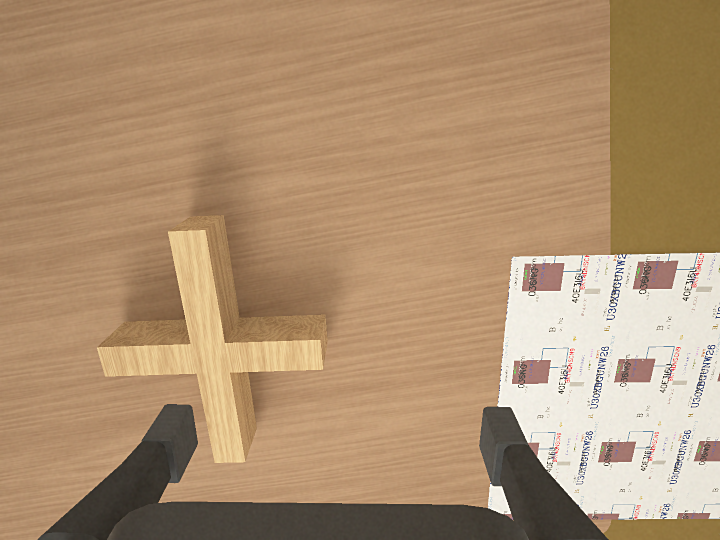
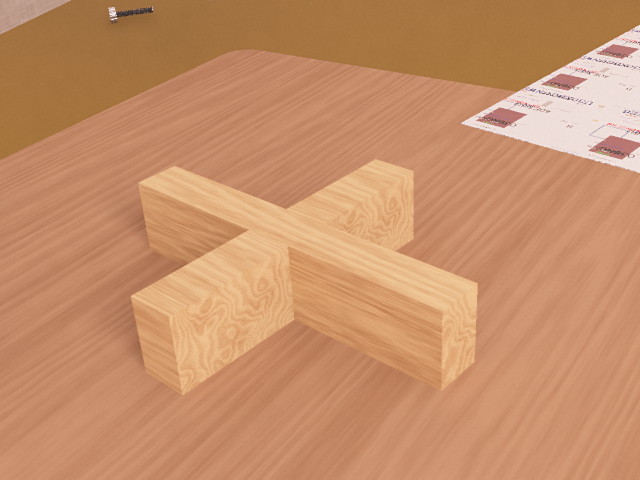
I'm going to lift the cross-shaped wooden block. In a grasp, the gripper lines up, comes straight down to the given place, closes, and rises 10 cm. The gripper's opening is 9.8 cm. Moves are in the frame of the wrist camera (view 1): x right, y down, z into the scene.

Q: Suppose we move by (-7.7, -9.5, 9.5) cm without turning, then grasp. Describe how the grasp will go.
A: The fingers miss it, and close on air.
